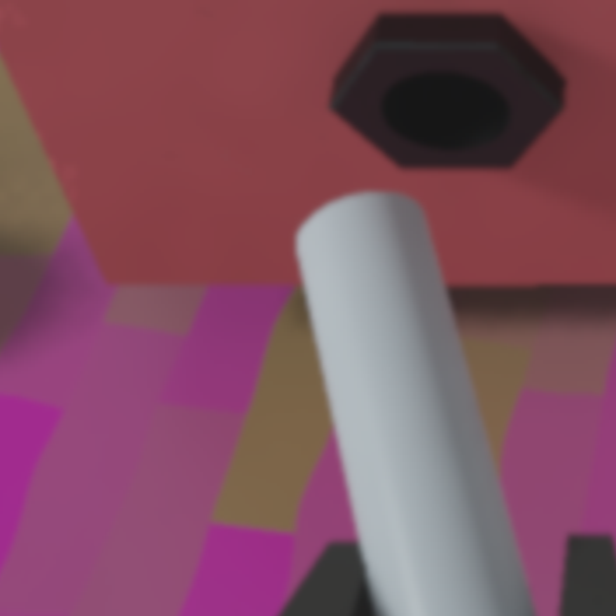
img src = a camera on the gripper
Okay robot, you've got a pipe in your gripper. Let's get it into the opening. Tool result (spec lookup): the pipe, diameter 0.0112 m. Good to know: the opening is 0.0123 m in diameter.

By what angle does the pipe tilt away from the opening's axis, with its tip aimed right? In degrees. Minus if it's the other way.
-19
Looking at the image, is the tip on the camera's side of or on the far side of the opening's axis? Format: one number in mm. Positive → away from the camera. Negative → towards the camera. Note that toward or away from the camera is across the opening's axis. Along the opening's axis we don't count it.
0
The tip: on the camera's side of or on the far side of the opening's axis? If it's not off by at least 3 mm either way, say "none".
none
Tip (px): (361, 231)
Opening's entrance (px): (446, 111)
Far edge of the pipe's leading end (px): (358, 268)
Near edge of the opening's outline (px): (452, 72)
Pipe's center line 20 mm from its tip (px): (410, 430)
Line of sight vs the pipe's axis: 55°
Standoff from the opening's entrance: 14 mm
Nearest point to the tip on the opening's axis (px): (429, 239)
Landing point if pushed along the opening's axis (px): (382, 103)
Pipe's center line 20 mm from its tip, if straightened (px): (327, 442)
